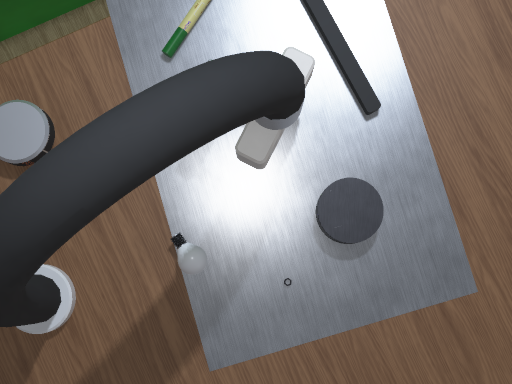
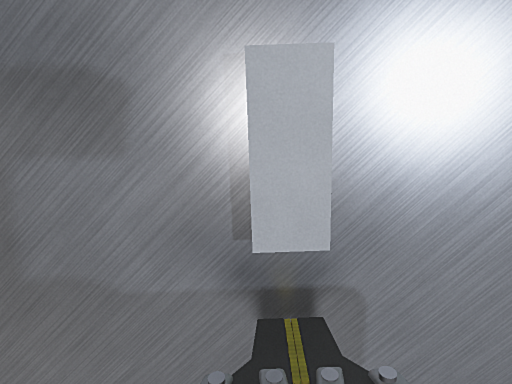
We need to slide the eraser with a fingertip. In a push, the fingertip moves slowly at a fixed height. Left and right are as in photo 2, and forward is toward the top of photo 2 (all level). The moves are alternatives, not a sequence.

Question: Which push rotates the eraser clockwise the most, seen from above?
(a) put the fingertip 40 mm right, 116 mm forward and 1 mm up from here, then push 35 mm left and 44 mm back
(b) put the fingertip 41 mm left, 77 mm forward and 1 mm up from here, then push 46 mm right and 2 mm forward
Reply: (b)

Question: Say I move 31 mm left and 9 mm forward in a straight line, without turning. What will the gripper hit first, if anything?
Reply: Nothing

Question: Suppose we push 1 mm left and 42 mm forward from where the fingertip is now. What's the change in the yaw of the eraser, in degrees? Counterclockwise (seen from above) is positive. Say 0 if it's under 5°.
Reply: 0

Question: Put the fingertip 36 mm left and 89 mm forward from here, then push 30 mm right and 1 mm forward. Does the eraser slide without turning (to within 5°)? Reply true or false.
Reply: false

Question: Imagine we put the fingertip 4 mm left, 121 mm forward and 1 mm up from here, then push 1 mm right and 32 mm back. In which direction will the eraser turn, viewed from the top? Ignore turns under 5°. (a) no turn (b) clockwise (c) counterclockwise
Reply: a

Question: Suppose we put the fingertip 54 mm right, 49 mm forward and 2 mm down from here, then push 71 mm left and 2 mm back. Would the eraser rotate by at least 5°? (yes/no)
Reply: yes

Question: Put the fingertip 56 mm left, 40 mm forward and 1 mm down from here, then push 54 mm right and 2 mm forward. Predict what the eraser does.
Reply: It slides, and turns counterclockwise by about 40° (seen from above).

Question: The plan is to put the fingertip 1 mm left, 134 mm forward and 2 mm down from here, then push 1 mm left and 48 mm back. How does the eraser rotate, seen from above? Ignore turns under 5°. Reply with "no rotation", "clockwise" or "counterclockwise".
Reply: no rotation

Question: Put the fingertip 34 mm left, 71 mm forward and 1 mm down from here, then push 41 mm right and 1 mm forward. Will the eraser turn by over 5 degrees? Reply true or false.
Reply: true

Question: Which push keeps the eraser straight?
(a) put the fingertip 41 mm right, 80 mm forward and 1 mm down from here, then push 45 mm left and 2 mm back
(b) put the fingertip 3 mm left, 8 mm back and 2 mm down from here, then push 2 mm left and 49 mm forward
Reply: (b)

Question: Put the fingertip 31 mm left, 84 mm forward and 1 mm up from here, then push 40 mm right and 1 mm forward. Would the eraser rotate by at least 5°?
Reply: Yes
